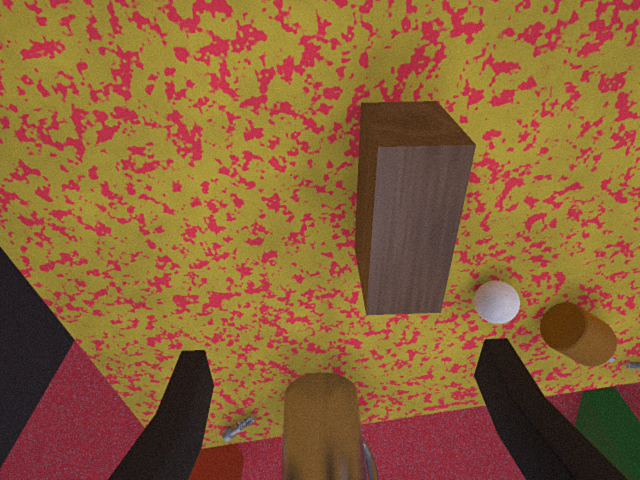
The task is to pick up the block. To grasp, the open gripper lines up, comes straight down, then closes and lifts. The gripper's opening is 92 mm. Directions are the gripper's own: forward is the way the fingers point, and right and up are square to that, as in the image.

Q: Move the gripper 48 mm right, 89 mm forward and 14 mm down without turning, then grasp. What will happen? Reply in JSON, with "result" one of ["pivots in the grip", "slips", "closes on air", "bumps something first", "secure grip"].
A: {"result": "closes on air"}
